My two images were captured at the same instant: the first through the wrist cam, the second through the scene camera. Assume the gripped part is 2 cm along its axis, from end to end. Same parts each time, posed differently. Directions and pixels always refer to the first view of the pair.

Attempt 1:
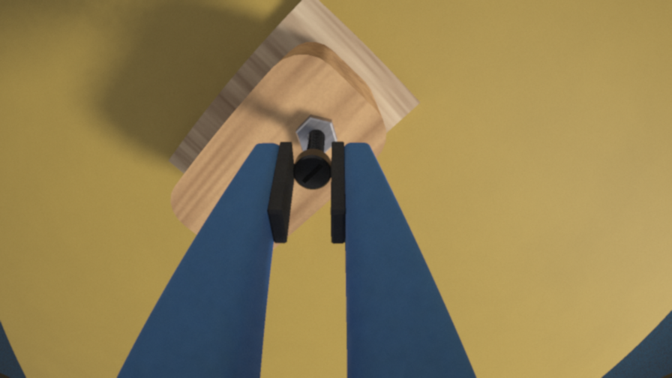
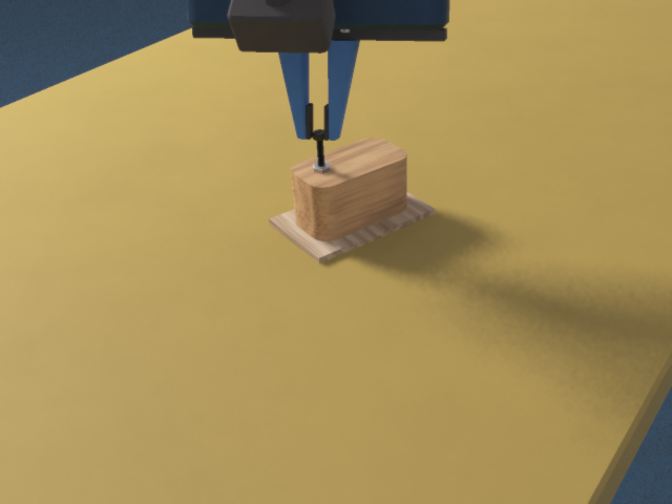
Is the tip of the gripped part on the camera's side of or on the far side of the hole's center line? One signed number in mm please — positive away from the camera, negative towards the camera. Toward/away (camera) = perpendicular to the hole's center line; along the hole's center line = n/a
0

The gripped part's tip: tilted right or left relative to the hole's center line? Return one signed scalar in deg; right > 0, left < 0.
0

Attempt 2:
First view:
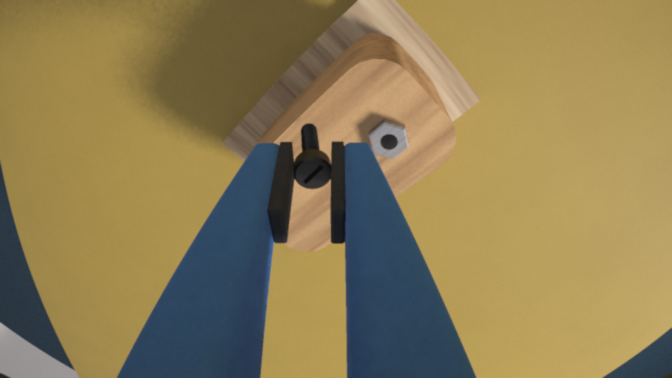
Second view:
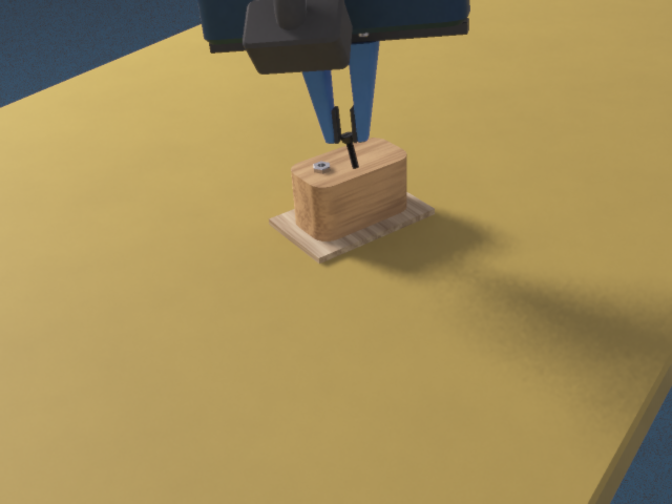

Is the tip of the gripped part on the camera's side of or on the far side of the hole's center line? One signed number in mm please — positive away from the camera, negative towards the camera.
-1

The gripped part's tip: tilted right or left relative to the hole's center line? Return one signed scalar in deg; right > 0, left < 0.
-11

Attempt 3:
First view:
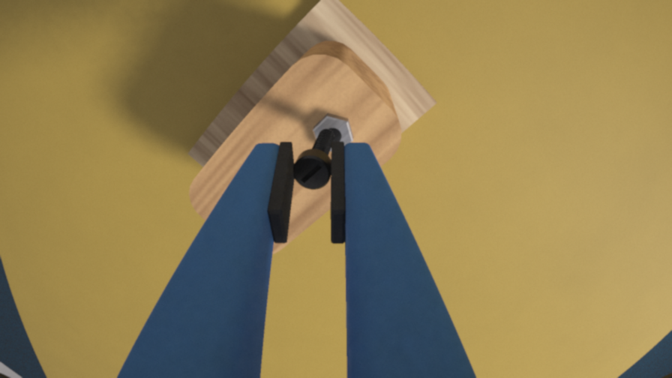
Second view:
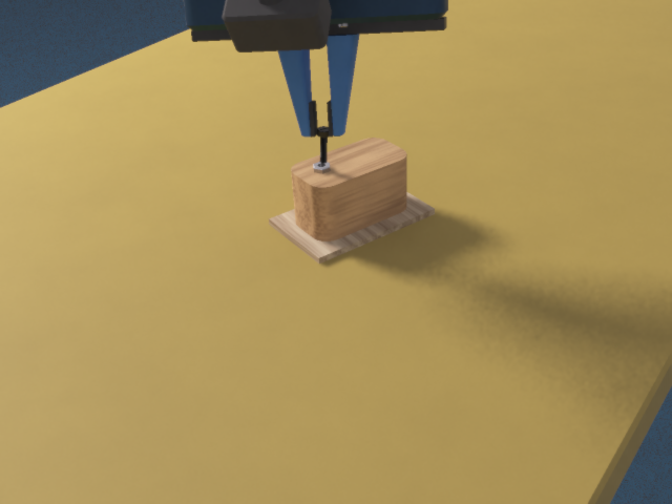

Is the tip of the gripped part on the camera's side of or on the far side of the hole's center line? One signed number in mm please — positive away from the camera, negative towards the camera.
-1

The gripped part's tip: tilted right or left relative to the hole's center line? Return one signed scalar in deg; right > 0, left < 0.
4

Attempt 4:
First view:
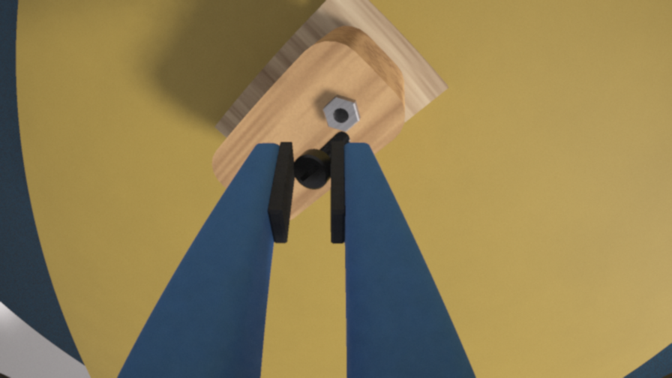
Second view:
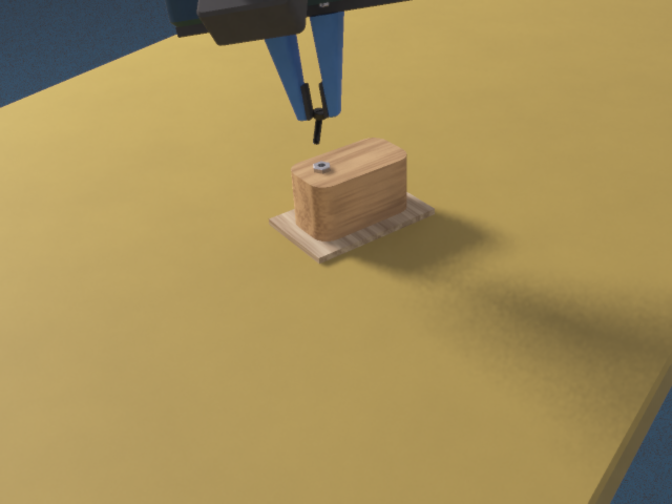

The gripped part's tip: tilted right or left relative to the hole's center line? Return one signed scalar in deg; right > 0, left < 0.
11

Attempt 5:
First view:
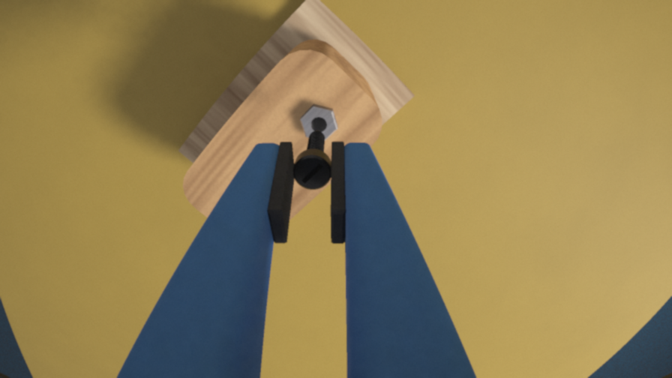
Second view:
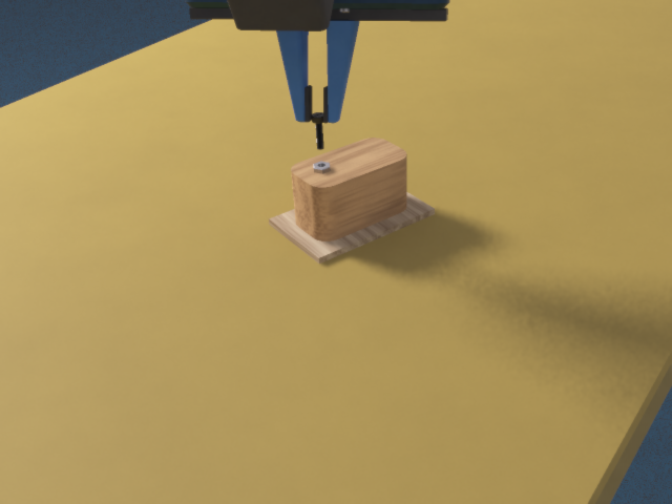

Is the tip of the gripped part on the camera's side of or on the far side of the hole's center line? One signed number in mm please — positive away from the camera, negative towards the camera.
0

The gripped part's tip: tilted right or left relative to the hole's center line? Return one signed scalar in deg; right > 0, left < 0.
0

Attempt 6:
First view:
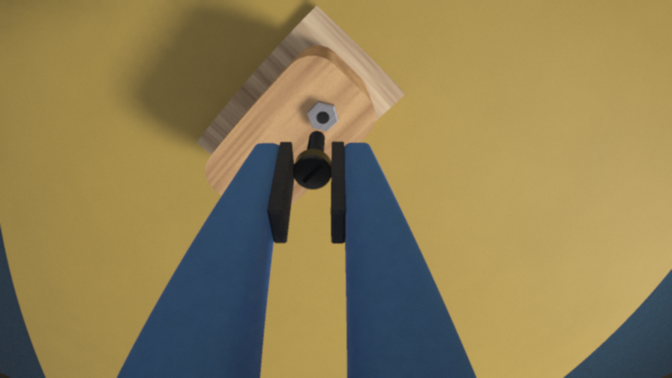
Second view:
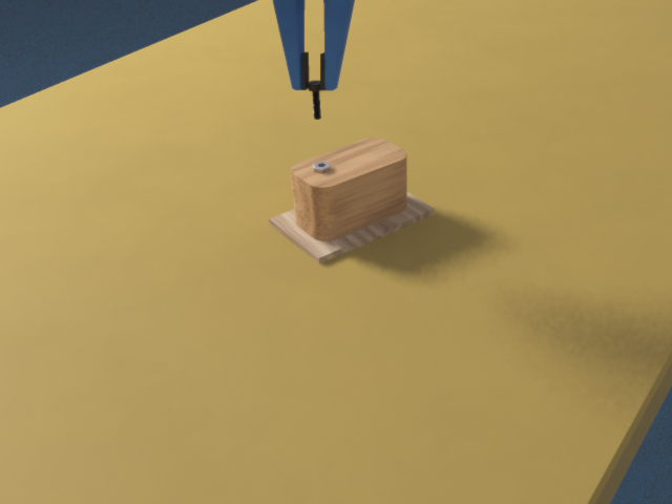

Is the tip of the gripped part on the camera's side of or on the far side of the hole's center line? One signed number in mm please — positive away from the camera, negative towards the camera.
-4

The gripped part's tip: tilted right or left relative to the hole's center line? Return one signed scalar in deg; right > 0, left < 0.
0
